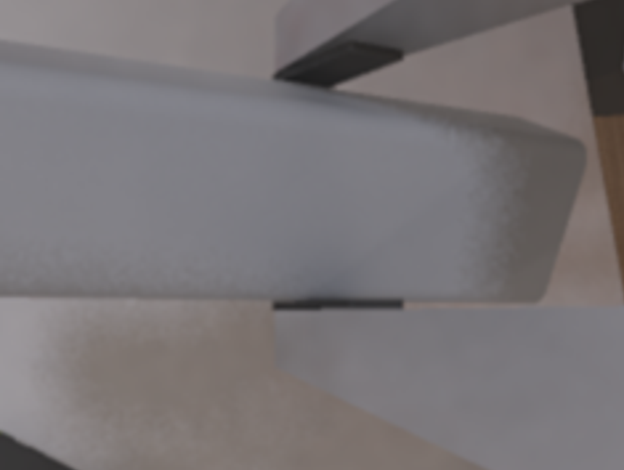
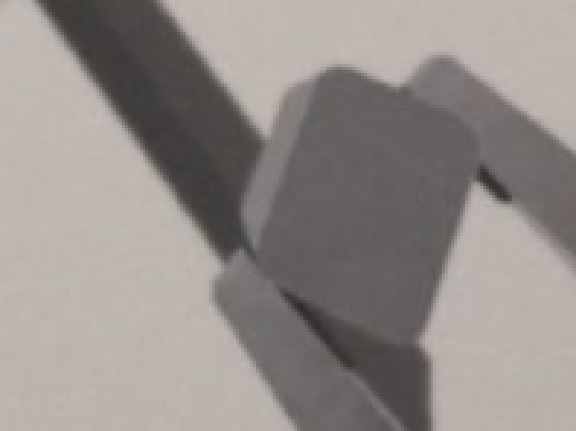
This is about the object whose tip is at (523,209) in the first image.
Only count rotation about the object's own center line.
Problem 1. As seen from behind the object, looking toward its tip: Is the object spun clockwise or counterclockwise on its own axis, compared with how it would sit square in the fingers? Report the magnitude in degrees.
clockwise, 23.5°
